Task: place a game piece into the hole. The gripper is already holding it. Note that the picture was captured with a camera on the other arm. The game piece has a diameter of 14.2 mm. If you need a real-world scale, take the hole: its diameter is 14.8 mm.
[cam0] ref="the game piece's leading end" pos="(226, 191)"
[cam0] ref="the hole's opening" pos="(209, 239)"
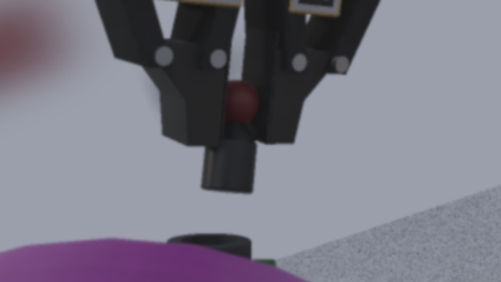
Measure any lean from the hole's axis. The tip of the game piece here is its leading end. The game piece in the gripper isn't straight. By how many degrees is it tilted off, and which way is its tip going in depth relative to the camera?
9°, tip toward the camera
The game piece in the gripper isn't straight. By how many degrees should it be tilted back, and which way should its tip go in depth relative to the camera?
9°, tip away from the camera
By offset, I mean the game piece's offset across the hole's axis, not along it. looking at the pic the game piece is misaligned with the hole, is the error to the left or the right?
to the right
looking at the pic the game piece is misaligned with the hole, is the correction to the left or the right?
to the left
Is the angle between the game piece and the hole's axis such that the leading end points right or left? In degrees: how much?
left, 5°
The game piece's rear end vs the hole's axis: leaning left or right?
right
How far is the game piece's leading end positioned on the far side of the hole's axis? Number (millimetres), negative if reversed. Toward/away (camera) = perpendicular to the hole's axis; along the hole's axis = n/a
4.3
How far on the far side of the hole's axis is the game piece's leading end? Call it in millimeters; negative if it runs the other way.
4.3
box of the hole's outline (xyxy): [180, 235, 237, 245]
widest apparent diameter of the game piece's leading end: 49 px
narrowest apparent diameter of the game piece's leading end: 2 px
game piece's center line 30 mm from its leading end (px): (237, 81)
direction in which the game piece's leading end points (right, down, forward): [-0.09, 0.98, -0.18]
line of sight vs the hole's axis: 80°
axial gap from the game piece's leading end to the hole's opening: 12.0 mm
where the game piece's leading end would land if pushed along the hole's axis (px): (226, 236)
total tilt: 11°
